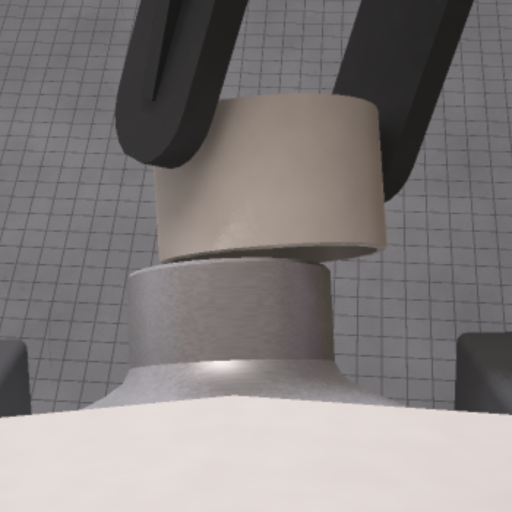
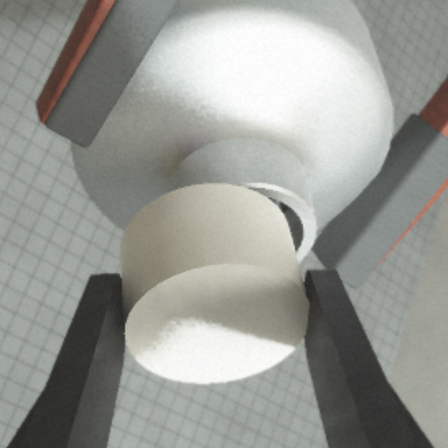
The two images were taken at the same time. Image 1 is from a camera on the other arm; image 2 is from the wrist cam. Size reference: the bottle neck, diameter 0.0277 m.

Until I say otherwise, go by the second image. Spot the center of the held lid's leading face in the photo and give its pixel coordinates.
[205, 247]
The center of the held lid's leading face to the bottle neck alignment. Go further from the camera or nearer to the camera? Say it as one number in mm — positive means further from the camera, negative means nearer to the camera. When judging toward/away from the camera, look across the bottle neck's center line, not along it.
1.3
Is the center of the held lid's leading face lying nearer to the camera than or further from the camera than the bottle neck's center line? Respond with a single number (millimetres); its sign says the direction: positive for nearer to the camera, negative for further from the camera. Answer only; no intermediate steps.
1.3
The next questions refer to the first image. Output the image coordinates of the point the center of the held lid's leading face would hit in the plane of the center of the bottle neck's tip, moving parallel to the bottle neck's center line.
[273, 274]
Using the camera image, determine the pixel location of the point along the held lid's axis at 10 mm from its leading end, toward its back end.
[268, 187]
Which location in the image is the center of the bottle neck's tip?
[228, 272]
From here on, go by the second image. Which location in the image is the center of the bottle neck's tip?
[243, 238]
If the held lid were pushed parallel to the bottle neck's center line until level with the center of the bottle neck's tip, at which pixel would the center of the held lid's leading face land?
[204, 238]
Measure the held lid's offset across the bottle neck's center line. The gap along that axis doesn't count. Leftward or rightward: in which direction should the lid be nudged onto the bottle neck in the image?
Rightward
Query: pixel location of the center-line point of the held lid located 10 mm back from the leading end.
[211, 287]
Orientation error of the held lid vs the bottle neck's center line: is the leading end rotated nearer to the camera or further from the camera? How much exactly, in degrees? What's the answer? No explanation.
2° further
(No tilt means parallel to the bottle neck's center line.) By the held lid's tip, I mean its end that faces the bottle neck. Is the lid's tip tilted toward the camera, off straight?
No.
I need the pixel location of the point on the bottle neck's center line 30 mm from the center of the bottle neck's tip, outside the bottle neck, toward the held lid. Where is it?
[260, 372]
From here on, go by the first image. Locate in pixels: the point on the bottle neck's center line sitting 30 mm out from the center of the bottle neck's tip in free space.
[219, 58]
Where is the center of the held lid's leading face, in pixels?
[272, 258]
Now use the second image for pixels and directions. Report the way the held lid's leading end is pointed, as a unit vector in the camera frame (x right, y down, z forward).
[-0.12, -0.74, 0.66]
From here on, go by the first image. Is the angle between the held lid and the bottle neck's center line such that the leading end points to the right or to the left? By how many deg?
1° right
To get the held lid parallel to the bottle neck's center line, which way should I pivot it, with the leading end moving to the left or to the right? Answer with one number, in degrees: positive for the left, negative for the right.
1
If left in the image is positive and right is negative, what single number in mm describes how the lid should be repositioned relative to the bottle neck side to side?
+6.3 mm
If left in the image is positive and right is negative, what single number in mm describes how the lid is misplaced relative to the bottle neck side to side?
-6.3 mm
